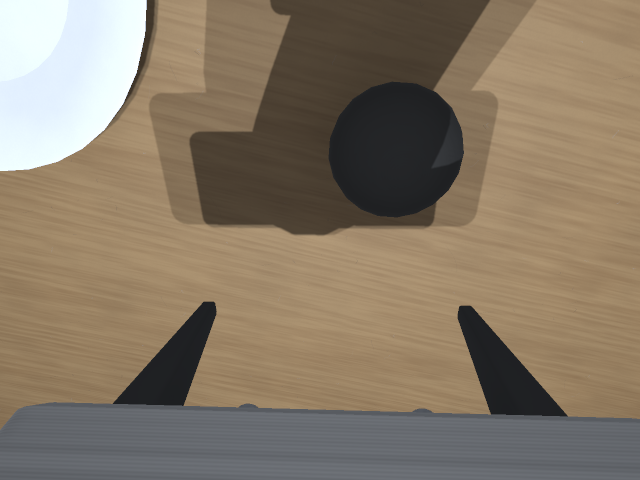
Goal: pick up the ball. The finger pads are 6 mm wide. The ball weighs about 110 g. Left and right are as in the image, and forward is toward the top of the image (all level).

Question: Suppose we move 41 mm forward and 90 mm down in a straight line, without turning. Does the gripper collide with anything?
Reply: Yes
